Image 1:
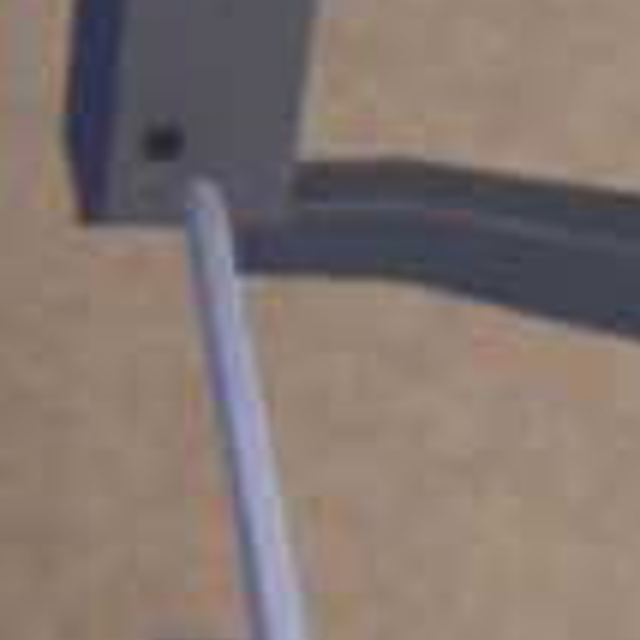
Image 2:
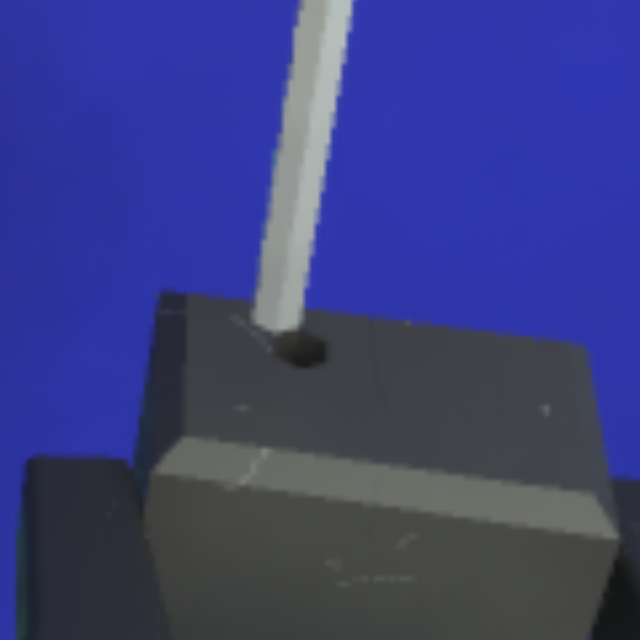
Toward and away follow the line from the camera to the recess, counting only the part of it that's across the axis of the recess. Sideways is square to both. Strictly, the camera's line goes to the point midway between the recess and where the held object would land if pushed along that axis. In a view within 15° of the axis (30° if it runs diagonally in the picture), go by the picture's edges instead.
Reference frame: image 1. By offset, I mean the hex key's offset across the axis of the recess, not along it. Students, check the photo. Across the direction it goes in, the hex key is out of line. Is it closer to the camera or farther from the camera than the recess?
Farther

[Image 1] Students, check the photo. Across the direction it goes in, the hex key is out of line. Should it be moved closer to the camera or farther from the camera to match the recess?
Closer

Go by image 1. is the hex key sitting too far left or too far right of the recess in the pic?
too far right

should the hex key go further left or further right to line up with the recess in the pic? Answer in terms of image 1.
further left

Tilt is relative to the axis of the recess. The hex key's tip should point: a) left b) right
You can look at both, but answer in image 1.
a

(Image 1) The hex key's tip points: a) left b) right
b

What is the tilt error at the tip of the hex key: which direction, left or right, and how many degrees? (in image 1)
Right, 3°
